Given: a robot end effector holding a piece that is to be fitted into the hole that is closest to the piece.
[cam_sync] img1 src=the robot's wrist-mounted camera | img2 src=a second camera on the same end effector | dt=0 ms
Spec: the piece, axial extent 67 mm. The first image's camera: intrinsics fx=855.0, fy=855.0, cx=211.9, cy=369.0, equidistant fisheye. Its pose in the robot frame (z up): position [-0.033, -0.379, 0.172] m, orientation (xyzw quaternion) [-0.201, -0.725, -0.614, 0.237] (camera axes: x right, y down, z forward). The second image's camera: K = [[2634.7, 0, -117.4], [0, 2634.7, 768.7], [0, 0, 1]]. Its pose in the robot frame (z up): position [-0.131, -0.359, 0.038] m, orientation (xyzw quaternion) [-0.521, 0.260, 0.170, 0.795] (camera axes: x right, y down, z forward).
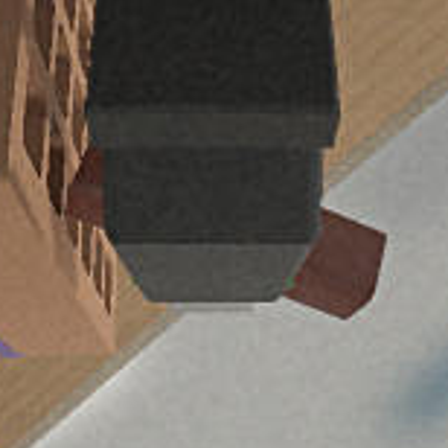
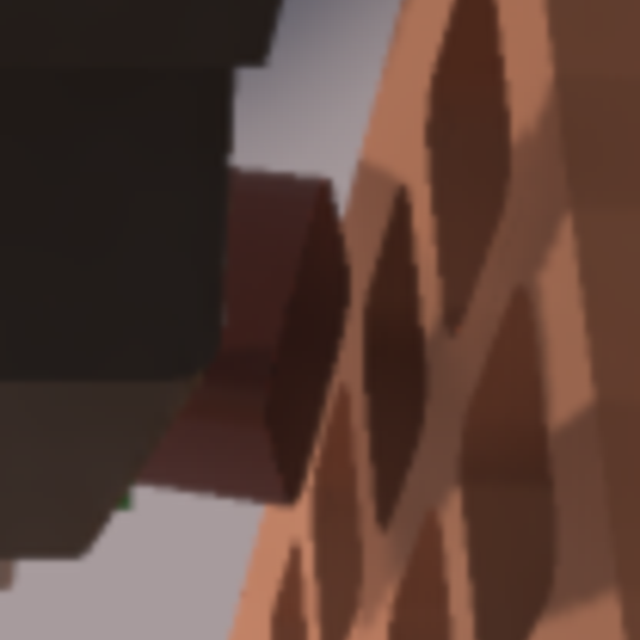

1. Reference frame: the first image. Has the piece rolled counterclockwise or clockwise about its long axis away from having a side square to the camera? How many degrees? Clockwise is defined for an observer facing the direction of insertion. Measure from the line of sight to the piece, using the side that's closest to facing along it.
28° clockwise
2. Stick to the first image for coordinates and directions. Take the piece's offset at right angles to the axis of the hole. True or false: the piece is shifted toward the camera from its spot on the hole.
True
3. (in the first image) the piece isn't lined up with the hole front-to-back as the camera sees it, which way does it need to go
back, away from the camera
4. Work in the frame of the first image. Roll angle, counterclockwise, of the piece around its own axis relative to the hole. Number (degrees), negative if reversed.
-7
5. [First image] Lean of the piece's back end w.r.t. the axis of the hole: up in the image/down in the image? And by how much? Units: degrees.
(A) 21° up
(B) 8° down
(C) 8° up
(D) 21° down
D
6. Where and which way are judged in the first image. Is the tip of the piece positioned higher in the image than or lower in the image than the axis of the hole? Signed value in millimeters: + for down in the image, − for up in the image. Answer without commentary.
0.2
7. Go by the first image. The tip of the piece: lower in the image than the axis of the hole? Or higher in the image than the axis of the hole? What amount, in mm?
0.2 mm lower
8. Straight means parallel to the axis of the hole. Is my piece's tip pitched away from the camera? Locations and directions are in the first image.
No.
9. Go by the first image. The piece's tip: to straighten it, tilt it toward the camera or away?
Away, by 6°.
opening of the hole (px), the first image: (56, 167)
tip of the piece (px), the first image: (80, 168)
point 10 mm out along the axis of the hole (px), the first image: (102, 166)
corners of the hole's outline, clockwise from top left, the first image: (51, 109), (65, 146), (61, 222), (46, 192)
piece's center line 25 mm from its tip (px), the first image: (189, 208)
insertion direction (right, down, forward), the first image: [-1.00, 0.00, 0.00]
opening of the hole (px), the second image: (392, 362)
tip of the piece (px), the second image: (311, 347)
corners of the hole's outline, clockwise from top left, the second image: (406, 158), (431, 410), (378, 555), (358, 321)
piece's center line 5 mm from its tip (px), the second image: (237, 337)
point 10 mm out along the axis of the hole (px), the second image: (240, 362)
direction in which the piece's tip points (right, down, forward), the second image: [0.93, 0.18, -0.33]
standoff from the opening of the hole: 5.4 mm
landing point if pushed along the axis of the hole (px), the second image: (393, 347)
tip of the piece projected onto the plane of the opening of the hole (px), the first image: (55, 168)
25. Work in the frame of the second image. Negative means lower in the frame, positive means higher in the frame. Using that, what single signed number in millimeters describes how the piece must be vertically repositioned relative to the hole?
-1.0 mm
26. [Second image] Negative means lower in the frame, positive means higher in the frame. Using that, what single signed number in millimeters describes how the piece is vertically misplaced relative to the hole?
+1.0 mm
